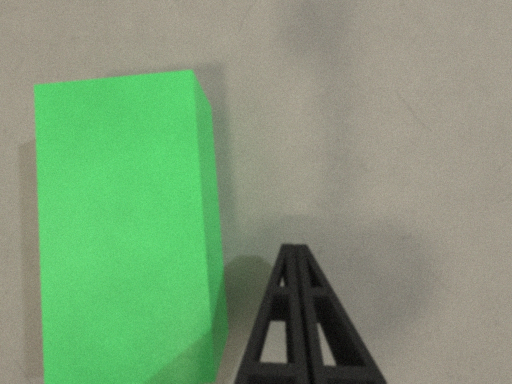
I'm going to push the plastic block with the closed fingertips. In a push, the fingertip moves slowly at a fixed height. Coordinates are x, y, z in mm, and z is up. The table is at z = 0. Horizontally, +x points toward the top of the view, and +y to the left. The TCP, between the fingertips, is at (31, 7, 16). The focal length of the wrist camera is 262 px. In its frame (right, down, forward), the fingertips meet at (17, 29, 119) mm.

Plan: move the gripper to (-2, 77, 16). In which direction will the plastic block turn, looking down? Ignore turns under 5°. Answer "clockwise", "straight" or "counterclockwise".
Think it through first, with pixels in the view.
The push goes from (292, 255) to (139, 327).
In the view, it goes mostly left.
The center of mass is at (143, 224).
The push's line passes below the center of mass.
Pushing left, below the center of mass, turns it clockwise.
Answer: clockwise

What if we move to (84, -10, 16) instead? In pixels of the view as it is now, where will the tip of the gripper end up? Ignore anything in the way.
(329, 139)

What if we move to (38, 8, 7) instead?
(289, 237)

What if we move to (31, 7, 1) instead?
(289, 249)

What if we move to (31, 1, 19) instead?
(309, 256)
